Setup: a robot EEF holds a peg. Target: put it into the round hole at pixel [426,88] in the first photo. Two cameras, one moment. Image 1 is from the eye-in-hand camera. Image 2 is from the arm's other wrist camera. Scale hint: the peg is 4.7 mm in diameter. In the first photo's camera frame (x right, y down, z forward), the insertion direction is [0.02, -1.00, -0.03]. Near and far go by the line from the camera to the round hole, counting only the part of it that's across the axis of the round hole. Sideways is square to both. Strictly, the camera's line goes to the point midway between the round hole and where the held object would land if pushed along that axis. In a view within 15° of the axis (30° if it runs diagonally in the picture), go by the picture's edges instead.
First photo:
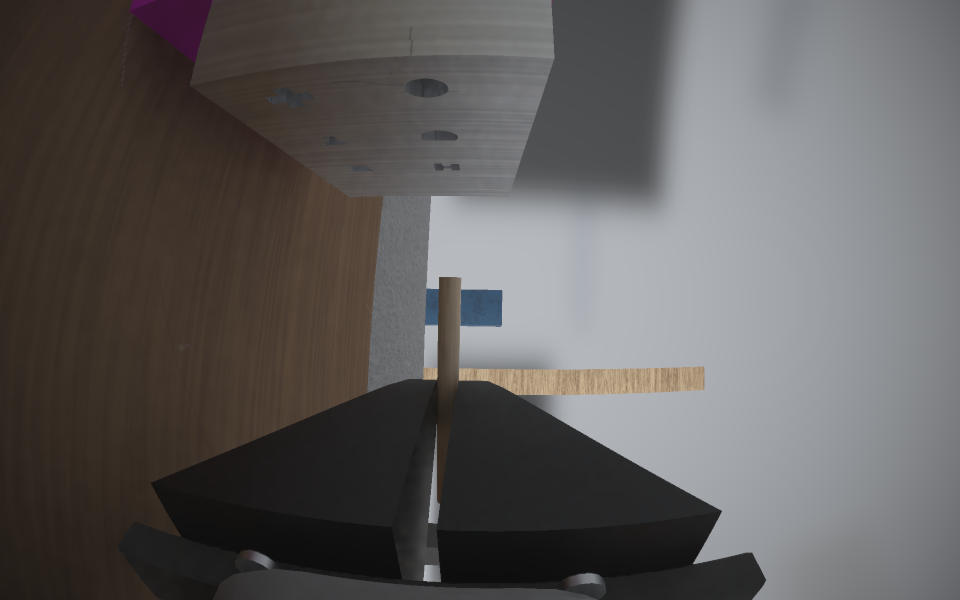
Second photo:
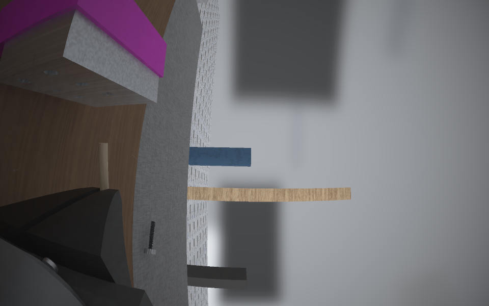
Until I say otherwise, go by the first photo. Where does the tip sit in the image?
(450, 277)

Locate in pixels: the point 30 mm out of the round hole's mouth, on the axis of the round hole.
(418, 314)

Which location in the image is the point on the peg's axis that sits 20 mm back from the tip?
(448, 371)

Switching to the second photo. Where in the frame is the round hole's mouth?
(51, 72)

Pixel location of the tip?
(103, 142)

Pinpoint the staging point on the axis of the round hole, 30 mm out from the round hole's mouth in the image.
(44, 158)

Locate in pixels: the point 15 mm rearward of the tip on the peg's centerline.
(103, 174)

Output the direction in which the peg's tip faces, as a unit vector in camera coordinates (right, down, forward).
[0.03, -1.00, -0.04]

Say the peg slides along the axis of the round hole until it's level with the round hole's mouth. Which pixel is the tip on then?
(106, 92)

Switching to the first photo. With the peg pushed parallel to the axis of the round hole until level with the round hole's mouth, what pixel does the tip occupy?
(453, 163)

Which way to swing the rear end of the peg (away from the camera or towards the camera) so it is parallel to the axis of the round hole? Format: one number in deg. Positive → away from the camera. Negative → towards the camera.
-0.9

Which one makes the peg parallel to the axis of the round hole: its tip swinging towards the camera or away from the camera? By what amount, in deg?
0.9° away

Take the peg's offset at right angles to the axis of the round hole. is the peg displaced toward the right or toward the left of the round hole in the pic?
toward the right

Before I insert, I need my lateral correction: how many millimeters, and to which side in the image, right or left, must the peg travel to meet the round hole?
5 mm, left

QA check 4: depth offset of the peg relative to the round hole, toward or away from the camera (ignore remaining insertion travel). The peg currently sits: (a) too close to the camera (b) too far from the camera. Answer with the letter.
b
